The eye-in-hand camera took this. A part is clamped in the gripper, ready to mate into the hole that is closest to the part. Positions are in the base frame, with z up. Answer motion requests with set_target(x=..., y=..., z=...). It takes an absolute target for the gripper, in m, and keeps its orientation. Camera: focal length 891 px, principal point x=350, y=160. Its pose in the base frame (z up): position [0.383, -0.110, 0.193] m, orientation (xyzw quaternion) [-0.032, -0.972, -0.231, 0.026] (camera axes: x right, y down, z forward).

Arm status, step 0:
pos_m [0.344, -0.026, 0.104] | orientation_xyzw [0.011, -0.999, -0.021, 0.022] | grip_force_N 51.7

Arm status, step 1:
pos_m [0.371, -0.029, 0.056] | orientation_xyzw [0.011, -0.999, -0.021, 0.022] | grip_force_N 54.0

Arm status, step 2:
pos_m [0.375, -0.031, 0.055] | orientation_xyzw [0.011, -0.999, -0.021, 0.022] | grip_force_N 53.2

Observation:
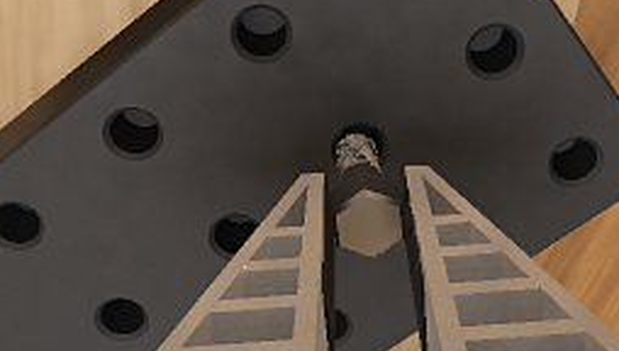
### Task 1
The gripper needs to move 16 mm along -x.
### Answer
set_target(x=0.359, y=-0.031, z=0.055)
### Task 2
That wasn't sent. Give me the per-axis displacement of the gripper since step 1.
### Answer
[0.004, -0.002, -0.001]
